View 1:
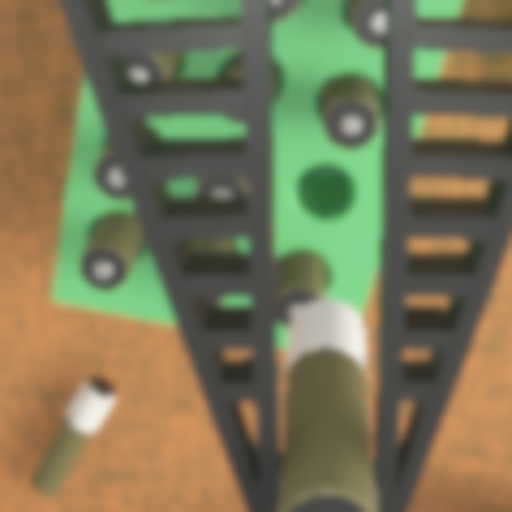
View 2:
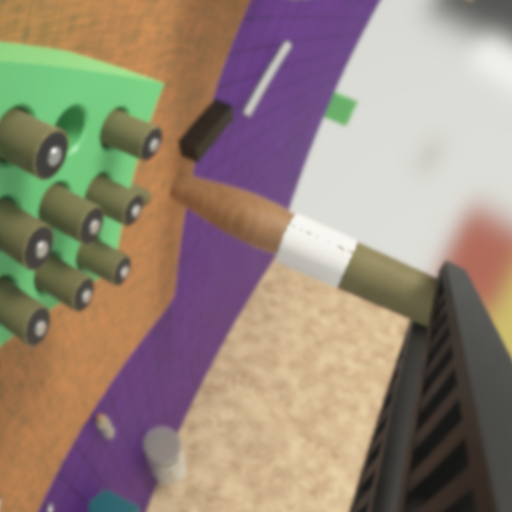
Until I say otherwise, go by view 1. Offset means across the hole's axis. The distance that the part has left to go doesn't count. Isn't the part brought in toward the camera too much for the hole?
Yes
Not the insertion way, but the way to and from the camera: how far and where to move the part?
4.0 mm farther from the camera
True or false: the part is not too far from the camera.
True
